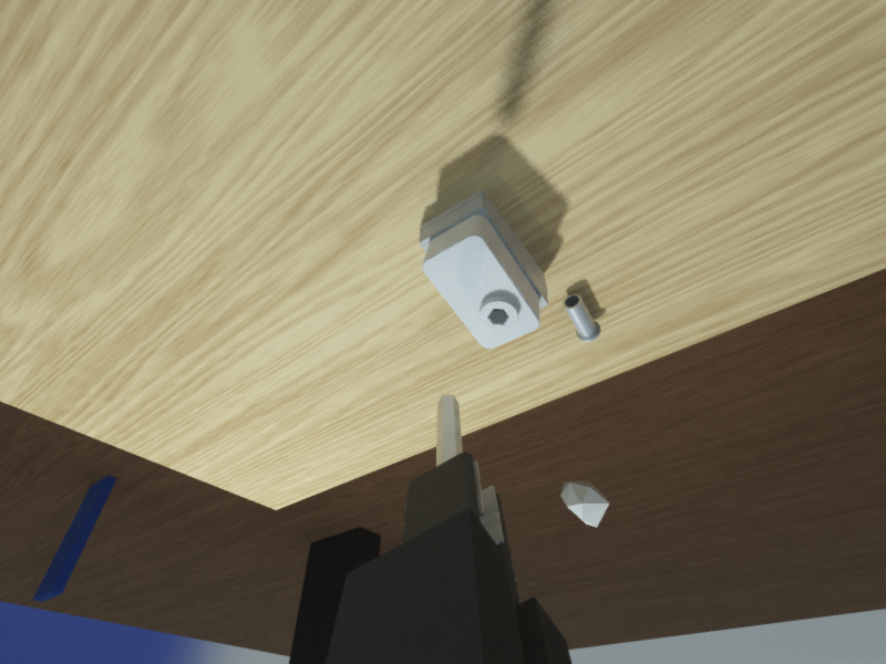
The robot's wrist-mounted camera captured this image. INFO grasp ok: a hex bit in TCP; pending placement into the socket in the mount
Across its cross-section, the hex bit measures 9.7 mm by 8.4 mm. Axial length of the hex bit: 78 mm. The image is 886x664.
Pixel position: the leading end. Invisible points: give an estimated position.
(448, 402)

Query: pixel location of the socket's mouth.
(498, 316)

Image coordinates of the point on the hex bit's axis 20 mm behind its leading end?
(448, 423)

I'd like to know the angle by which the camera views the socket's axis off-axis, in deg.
36

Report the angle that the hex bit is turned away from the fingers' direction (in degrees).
0

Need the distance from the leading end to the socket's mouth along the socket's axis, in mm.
49.6

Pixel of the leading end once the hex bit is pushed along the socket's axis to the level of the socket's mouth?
(459, 336)

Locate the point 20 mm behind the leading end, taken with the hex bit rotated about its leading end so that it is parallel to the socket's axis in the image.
(442, 436)

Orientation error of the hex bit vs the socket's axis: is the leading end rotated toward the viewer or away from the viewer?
away

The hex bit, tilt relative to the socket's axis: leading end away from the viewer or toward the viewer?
away

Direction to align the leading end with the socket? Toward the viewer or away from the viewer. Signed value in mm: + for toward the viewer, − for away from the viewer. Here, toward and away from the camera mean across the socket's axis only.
15.6

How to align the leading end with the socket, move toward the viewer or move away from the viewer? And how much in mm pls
15.6 mm toward

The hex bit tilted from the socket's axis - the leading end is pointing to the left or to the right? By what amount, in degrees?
6° left

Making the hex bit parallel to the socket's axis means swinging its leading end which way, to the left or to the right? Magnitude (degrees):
6° right
